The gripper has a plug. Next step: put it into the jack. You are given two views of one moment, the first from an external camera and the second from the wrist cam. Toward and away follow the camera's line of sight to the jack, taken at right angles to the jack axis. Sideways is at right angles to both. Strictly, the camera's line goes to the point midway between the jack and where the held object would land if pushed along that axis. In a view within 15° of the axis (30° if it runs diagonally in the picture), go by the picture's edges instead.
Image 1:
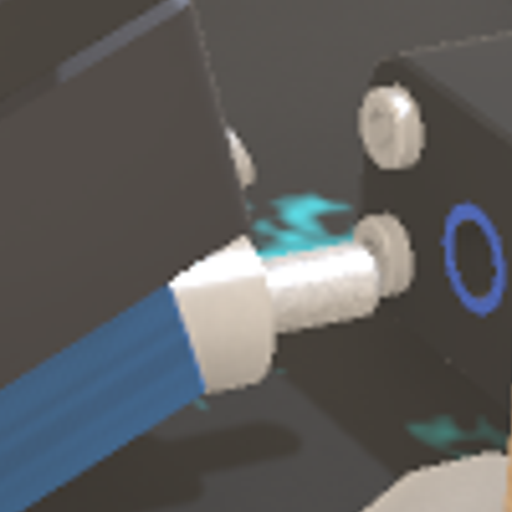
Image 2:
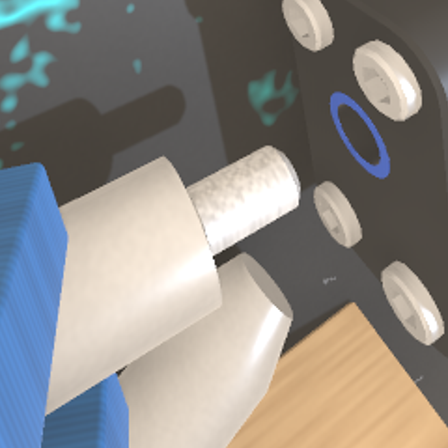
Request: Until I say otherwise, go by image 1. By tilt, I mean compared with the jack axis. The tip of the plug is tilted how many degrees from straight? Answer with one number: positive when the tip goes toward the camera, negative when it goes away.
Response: +2.0°
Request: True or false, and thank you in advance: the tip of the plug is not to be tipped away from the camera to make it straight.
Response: False
